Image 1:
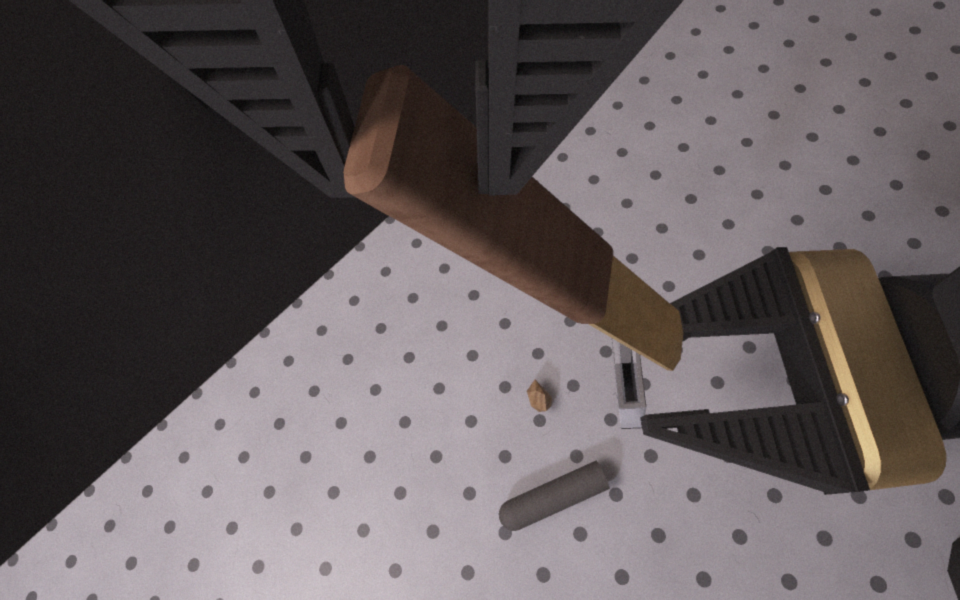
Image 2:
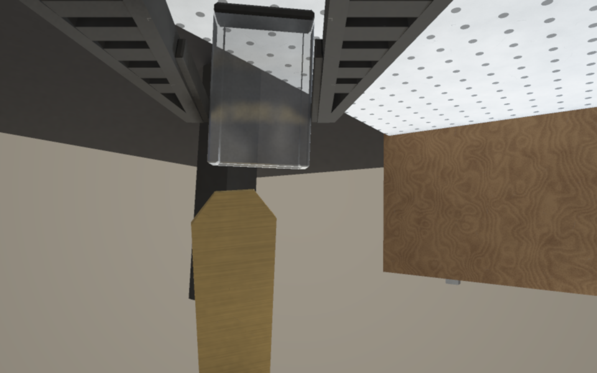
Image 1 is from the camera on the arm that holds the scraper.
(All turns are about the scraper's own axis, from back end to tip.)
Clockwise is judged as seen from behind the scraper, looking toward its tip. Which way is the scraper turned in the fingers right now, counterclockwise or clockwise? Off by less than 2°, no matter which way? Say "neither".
Clockwise

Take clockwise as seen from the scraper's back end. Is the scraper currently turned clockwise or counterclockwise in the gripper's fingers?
Clockwise

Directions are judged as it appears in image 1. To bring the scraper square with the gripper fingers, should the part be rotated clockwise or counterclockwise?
Counterclockwise
